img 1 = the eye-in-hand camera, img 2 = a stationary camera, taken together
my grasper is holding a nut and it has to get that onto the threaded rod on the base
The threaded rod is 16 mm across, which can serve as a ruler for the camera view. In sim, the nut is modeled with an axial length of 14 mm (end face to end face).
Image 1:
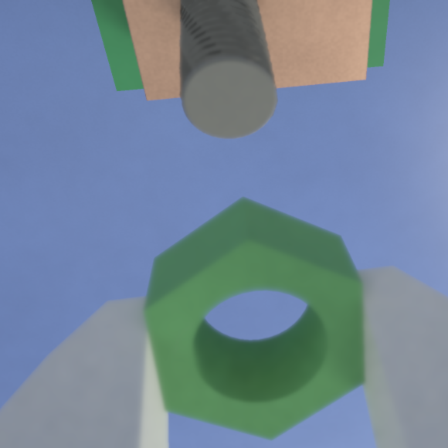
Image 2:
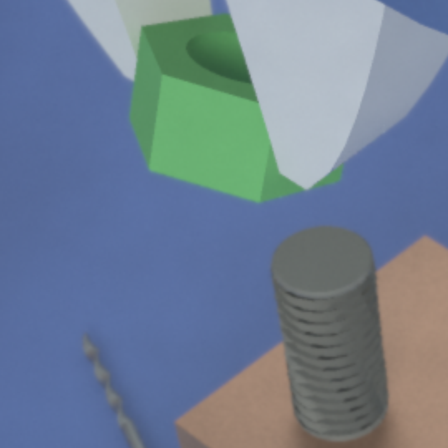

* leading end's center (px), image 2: (234, 151)

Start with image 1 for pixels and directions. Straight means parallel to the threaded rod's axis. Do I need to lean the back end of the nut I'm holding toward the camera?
No.

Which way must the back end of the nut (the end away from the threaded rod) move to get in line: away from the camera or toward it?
Away from the camera
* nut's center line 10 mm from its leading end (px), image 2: (245, 83)
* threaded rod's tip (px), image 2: (322, 258)
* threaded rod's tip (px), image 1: (229, 101)
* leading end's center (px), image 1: (254, 292)
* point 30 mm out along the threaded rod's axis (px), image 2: (301, 100)
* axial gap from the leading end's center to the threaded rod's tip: 0.0291 m
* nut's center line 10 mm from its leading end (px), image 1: (258, 332)
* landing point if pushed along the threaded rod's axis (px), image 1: (239, 163)

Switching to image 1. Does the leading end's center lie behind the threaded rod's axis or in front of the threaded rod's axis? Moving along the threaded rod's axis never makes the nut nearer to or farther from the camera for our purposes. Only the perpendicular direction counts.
behind

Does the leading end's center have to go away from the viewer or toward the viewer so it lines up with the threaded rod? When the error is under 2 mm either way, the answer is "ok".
toward
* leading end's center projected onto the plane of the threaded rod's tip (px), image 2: (260, 304)

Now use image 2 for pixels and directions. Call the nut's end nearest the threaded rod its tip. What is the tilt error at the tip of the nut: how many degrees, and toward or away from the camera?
13° toward the camera

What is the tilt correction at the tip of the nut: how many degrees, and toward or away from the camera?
13° away from the camera
